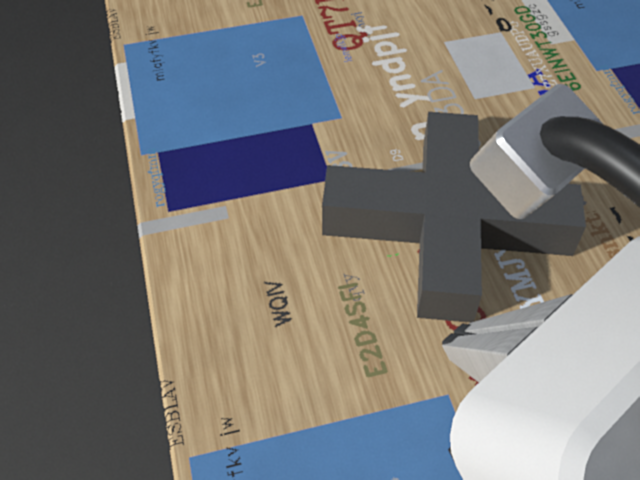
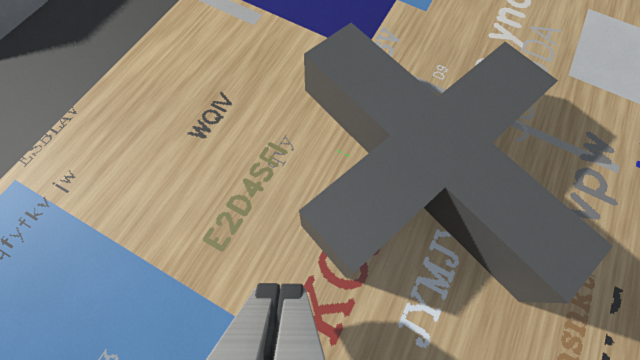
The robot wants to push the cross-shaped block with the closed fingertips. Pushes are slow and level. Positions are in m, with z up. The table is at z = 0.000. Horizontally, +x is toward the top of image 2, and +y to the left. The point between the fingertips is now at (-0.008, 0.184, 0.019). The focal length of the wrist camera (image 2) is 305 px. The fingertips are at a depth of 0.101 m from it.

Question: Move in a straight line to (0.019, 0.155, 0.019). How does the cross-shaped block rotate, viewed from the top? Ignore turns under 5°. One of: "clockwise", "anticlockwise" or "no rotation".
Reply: no rotation

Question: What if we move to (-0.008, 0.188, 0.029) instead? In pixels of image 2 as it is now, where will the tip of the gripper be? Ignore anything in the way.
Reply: (263, 294)

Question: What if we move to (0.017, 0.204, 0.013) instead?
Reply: (232, 223)
